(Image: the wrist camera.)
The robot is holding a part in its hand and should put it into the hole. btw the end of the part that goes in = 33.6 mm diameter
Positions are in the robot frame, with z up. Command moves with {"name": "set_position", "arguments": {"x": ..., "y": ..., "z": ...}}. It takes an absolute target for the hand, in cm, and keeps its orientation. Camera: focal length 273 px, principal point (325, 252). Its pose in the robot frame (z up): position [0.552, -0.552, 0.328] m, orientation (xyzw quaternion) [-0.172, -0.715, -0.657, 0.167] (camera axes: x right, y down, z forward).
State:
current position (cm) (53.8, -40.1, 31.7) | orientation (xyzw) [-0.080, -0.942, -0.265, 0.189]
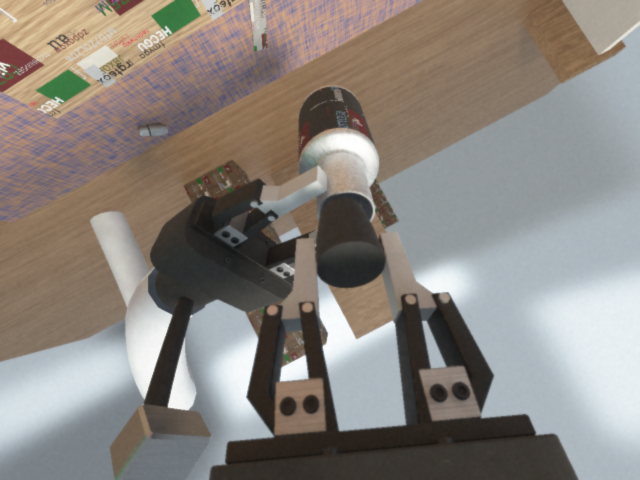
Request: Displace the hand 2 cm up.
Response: {"name": "set_position", "arguments": {"x": 53.8, "y": -40.1, "z": 33.7}}
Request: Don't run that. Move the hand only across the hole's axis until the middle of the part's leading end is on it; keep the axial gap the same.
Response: {"name": "set_position", "arguments": {"x": 53.5, "y": -40.0, "z": 31.9}}
